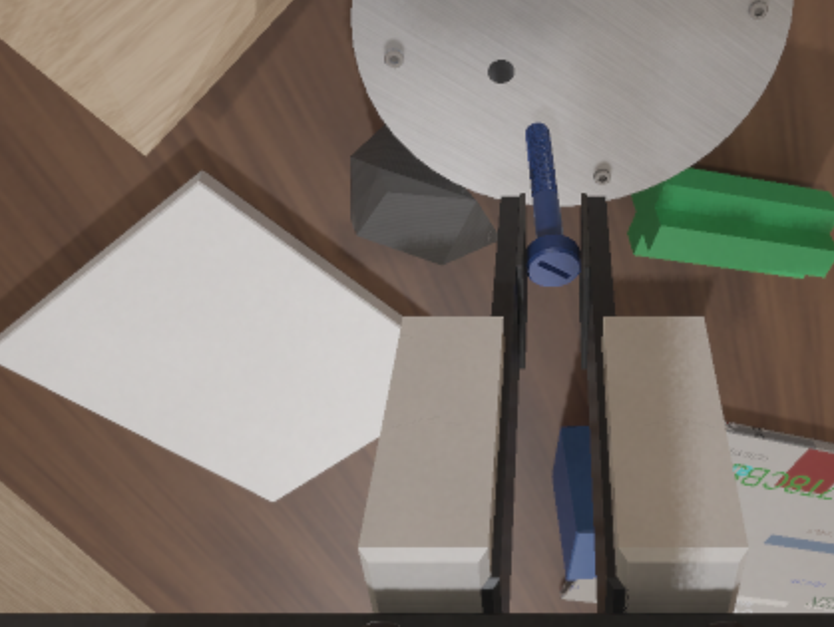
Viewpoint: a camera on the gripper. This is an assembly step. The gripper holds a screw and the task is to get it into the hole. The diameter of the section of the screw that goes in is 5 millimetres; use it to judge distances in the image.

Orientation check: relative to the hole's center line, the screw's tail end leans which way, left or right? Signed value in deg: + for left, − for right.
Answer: 2
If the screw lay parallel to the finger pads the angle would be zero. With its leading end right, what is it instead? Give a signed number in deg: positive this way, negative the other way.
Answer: -5
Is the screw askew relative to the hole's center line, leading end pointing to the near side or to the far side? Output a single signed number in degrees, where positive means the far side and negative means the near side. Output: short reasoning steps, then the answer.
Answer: Leading end at (537, 131)
30 mm back along its center line: (550, 237)
If it were straight, that would be at (555, 228)
The difference has a component of 8.3 px to the far side
At about 4.36 px/mm, that's 8.3 / 4.36 = 1.9 mm
Its tail end leans asin(1.9 / 30) = 4° that way, so its leading end points to the near side
=> -4
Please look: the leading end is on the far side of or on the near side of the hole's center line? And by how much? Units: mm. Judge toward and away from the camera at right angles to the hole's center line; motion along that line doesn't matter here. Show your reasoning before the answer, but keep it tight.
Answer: Leading end at (537, 131), hole at (501, 71)
Gap along the axis ≈ 18.7 mm
Pushed straight in, it lands at (527, 83)
Its miss has a component of 15.9 px to the far side
Scale that way ≈ 4.07 px/mm
Offset = 15.9 / 4.07 = 3.9 mm
=> Far side, 3.9 mm
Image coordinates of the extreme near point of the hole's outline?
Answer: (498, 59)
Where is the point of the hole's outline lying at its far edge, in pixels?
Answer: (503, 83)
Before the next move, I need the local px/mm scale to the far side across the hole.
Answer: 4.1
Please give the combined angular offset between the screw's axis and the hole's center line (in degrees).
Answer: 4°
